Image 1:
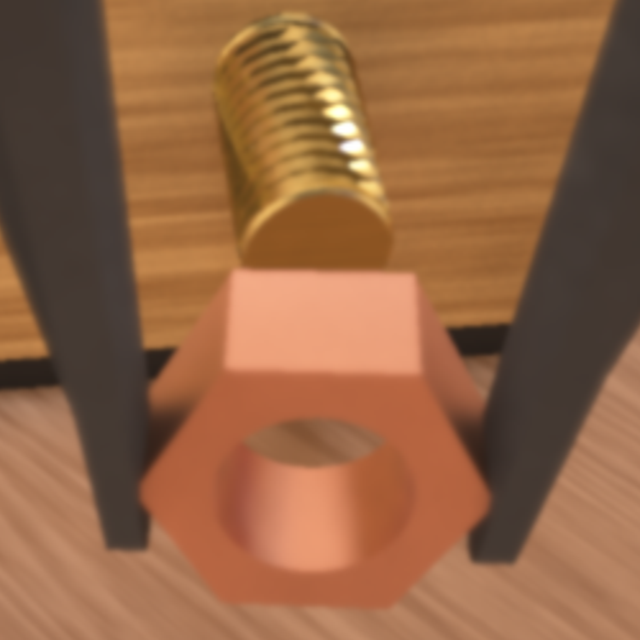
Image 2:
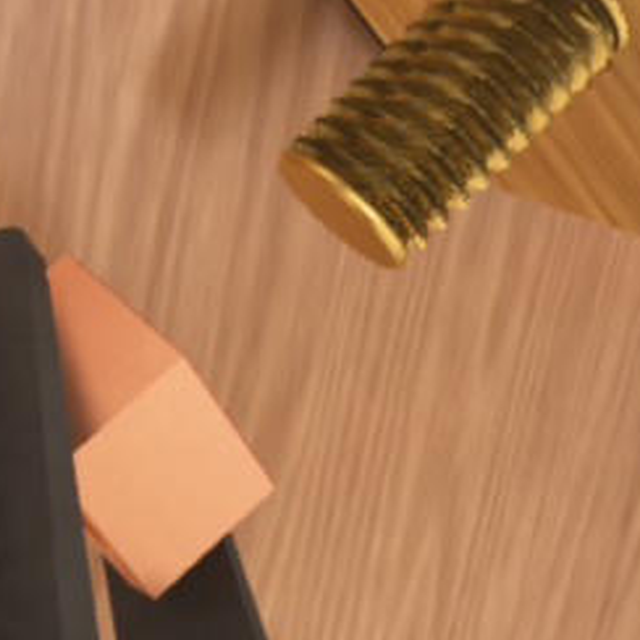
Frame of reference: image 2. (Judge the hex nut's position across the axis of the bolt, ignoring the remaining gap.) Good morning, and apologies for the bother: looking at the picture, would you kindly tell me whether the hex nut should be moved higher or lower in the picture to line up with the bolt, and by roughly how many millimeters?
Lower, by 1.0 mm

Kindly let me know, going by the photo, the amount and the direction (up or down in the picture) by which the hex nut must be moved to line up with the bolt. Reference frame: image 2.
Down, 1.0 mm

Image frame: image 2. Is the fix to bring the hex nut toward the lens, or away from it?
Away from the lens, 5.0 mm.

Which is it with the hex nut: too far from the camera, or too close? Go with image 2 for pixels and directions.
Too close to the camera, 5.0 mm.

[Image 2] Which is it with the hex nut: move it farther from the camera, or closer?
Move it farther from the camera, 5.0 mm.

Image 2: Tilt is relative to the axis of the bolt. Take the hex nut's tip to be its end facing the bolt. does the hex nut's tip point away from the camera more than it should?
yes

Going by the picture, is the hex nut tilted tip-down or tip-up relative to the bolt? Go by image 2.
tip-down
